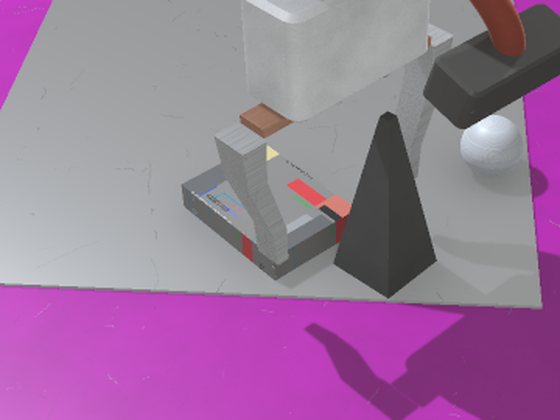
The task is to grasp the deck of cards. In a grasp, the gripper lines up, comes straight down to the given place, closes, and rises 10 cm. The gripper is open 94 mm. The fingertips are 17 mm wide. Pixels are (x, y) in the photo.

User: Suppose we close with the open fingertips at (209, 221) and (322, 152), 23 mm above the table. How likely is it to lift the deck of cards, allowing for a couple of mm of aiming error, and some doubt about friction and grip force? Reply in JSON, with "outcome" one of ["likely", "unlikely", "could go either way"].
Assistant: {"outcome": "unlikely"}
